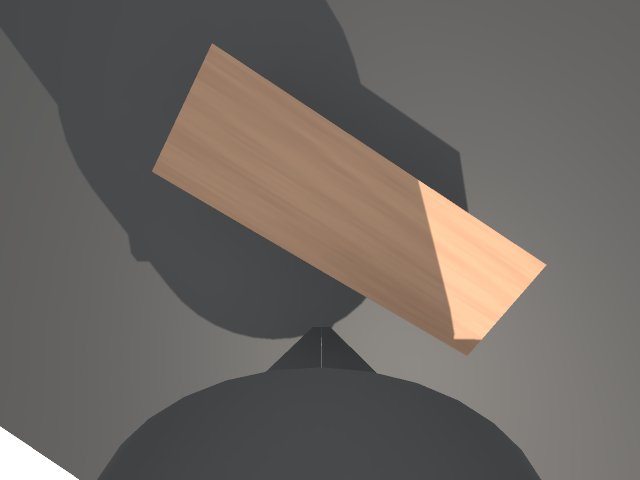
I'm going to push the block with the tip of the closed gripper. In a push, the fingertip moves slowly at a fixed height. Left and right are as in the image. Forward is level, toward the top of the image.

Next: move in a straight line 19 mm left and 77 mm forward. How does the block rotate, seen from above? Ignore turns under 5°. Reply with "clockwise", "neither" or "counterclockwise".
clockwise
